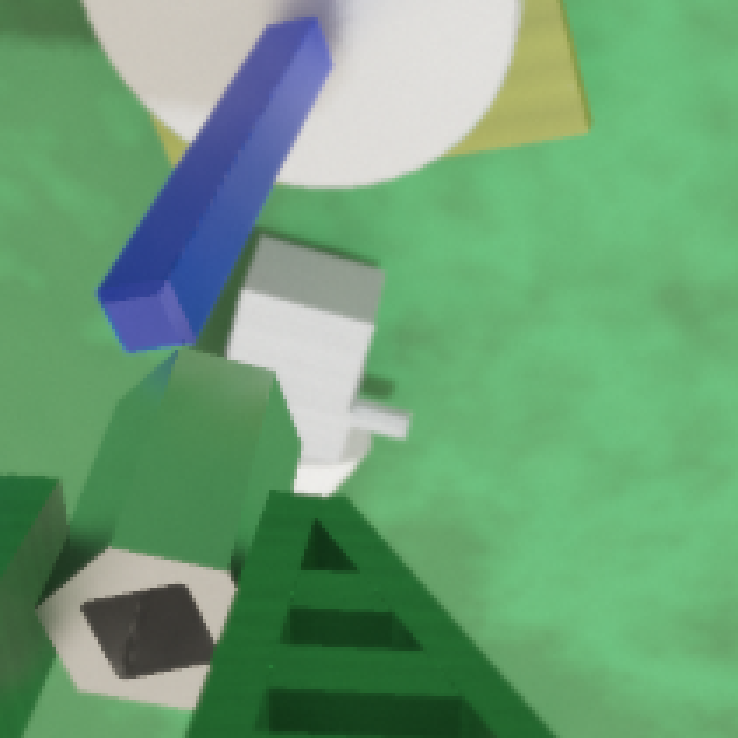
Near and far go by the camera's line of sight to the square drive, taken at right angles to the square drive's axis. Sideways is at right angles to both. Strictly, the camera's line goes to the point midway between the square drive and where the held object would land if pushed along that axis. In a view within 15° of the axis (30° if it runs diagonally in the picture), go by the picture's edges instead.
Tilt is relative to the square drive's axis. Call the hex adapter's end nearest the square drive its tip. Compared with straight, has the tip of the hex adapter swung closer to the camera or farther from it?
farther
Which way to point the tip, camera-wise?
Toward the camera.
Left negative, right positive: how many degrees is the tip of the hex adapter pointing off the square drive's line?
-4.1°
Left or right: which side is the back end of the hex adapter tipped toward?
Right
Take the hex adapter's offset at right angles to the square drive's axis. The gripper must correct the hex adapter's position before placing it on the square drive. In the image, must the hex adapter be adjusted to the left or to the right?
To the left
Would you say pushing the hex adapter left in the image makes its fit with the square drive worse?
No
